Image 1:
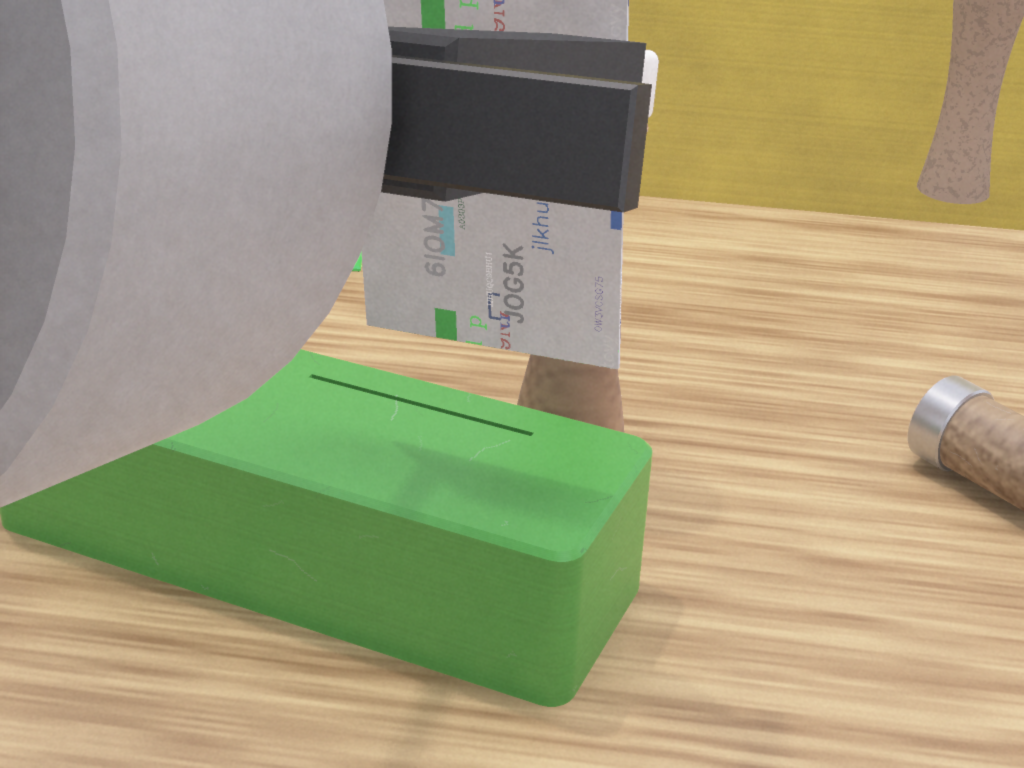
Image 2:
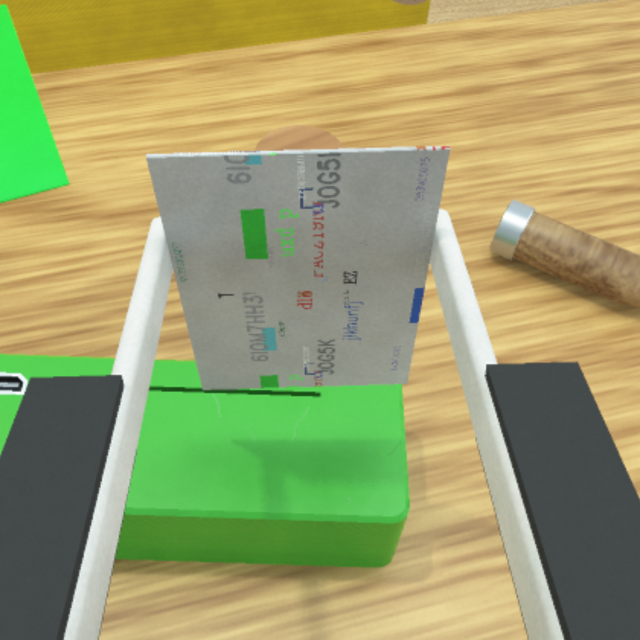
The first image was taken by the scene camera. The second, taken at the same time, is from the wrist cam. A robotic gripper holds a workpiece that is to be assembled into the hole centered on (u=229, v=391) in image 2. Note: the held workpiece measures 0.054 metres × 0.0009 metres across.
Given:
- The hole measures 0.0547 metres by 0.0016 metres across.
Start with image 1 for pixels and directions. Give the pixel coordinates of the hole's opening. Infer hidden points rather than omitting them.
(418, 404)
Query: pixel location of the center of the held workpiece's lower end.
(489, 346)
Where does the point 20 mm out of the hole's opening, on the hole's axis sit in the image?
(419, 323)
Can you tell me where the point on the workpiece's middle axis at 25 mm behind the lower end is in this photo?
(486, 232)
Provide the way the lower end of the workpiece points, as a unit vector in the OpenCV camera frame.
[0.01, 0.86, 0.51]
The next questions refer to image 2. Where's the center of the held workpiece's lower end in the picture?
(304, 385)
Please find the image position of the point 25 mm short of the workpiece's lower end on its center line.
(303, 335)
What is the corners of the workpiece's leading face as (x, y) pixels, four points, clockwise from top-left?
(208, 387), (401, 381), (401, 384), (207, 390)
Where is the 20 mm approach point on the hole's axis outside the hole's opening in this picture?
(226, 355)
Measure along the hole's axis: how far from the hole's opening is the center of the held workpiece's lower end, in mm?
26.2 mm
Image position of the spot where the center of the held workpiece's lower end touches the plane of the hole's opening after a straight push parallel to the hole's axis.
(302, 431)
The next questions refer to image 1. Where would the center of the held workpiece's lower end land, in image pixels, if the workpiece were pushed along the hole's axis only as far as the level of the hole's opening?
(485, 456)
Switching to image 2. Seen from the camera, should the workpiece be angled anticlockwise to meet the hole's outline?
No
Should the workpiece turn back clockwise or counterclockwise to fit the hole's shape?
clockwise
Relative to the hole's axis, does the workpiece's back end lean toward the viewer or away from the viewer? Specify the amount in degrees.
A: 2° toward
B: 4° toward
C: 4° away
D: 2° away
A
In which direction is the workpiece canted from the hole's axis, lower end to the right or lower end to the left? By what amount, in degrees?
3° right
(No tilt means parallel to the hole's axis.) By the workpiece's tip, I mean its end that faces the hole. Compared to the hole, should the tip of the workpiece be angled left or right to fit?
Left.
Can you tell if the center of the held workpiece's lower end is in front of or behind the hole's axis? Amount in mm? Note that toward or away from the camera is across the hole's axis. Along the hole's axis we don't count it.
14.0 mm in front
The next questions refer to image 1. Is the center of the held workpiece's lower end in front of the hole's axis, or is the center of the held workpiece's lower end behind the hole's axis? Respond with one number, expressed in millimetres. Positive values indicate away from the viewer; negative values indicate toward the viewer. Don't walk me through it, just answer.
-20.7
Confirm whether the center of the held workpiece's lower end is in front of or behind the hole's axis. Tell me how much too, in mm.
20.7 mm in front
